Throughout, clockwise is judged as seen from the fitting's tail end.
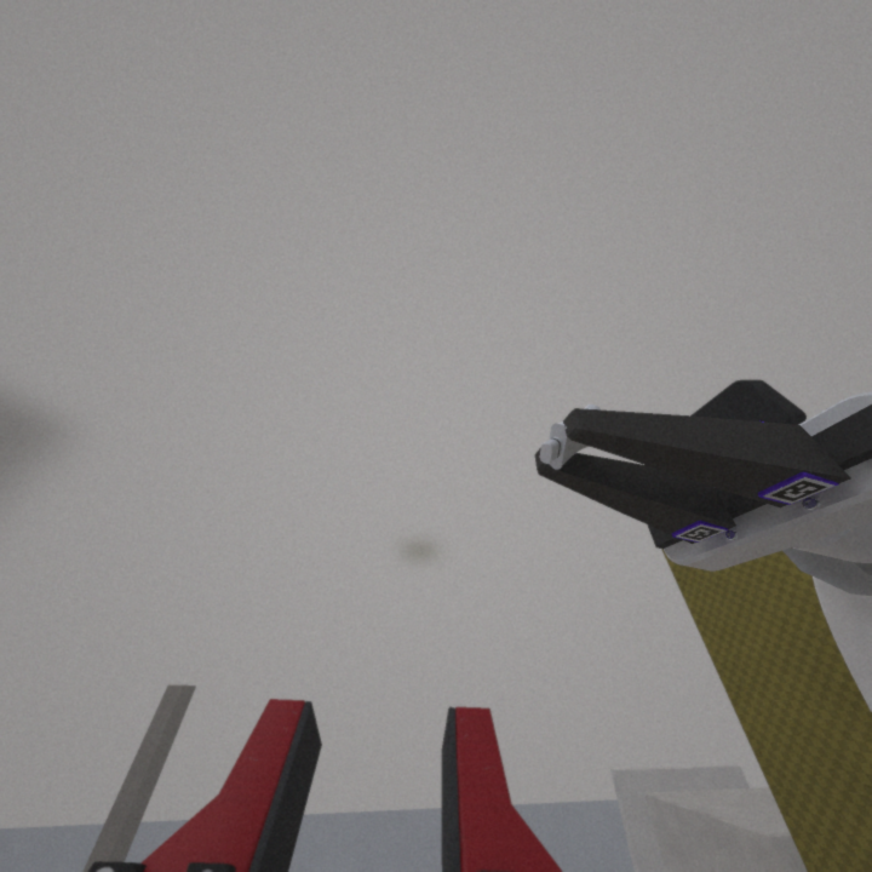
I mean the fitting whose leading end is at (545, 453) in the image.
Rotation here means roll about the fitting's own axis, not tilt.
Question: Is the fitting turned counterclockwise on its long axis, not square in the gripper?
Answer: No
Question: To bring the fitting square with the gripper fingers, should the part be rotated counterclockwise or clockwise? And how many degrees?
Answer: Counterclockwise, 28°
